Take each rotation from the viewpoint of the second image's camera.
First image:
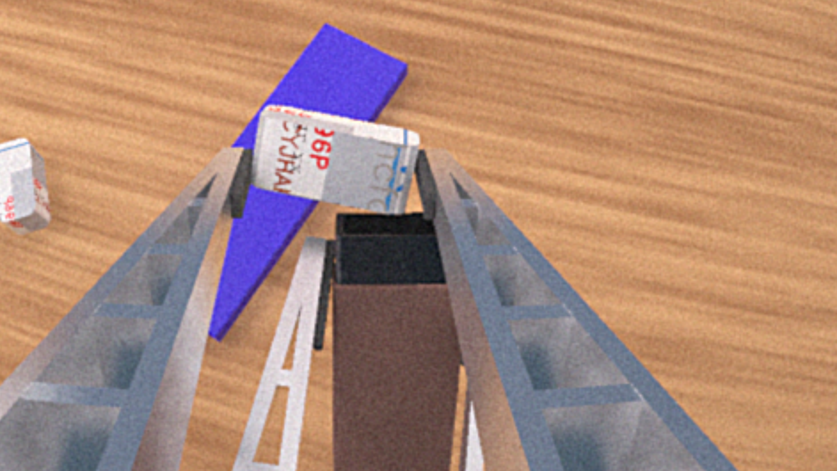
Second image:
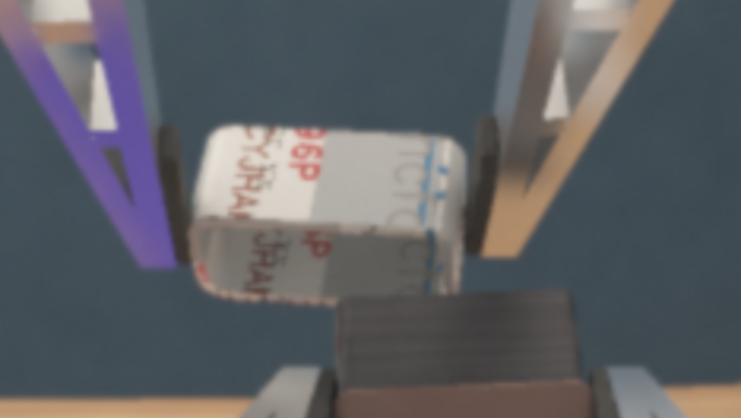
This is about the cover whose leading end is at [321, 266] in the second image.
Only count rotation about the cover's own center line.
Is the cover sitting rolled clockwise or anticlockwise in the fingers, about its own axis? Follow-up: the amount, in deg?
5 degrees anticlockwise
